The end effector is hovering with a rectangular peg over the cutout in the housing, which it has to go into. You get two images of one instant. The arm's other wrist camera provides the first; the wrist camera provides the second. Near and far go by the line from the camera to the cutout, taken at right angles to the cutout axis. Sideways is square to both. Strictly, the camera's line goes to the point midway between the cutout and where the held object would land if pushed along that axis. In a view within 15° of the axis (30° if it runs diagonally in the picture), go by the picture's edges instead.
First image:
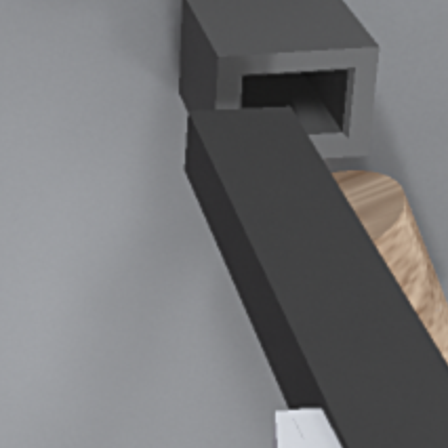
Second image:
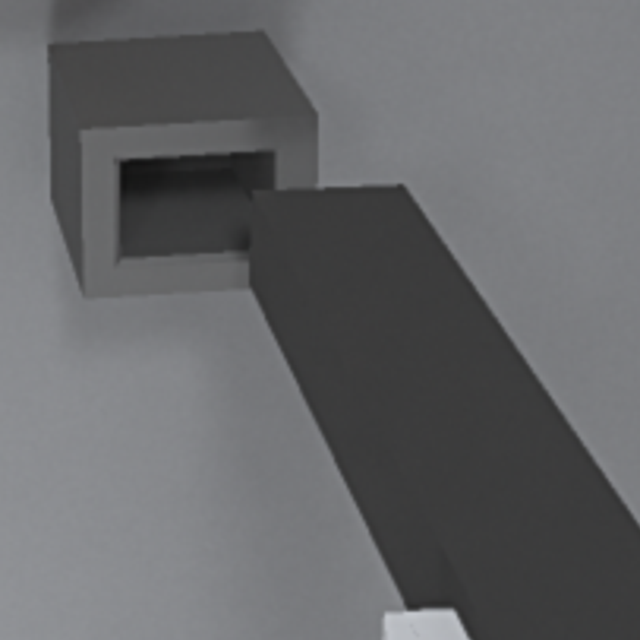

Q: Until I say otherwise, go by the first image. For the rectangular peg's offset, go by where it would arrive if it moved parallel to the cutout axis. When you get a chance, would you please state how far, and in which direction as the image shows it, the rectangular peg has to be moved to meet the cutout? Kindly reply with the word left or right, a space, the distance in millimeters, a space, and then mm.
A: right 9.0 mm
